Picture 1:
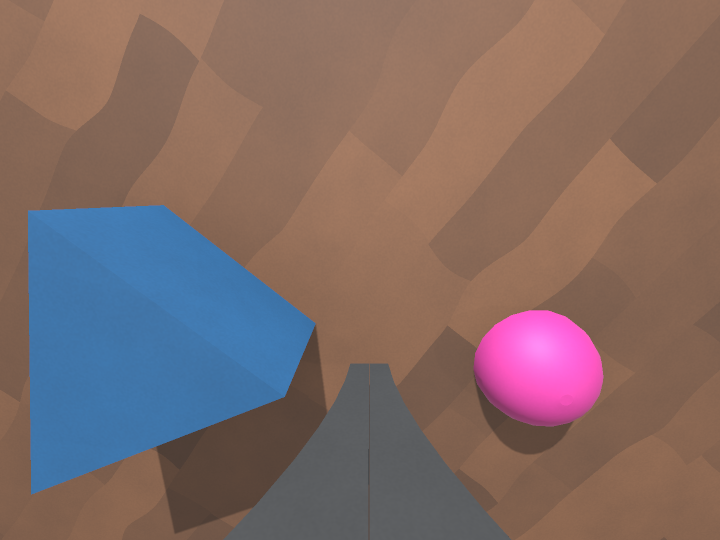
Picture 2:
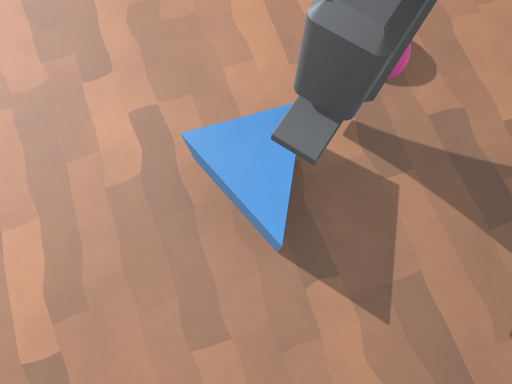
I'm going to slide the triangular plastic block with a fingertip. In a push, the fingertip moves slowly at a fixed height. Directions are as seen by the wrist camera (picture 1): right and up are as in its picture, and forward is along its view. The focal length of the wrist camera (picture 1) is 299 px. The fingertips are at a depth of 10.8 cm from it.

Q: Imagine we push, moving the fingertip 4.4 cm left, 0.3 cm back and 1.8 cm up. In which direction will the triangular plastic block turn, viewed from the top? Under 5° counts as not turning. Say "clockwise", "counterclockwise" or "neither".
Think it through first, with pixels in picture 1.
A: The push goes from (369, 374) to (245, 326).
In picture 1, it goes mostly left.
The center of mass is at (171, 338). Projected to the push's height, it's at (194, 322).
The push's line passes above the center of mass.
Pushing left, above the center of mass, turns it counterclockwise.
Answer: counterclockwise

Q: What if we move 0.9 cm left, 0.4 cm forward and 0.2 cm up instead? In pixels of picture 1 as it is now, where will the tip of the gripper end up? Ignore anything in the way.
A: (345, 364)

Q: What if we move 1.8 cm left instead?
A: (320, 374)

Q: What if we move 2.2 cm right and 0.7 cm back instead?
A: (435, 382)
